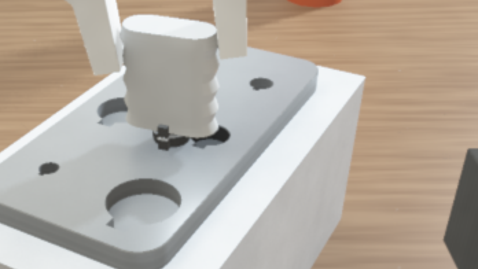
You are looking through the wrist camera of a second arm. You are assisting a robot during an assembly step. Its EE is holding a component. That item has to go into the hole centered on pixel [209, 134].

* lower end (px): (171, 137)
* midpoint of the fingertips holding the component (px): (171, 56)
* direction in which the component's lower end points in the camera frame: [0.00, 0.78, 0.62]
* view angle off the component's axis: 58.2 degrees
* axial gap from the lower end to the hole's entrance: 1.4 mm
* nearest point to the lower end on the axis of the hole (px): (209, 131)
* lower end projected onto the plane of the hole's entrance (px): (171, 141)
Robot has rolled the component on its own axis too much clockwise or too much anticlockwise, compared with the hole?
anticlockwise
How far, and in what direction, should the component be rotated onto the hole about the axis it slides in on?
9.9 degrees clockwise
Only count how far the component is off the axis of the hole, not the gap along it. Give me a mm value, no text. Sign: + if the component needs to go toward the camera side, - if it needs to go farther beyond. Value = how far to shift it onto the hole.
-4.7
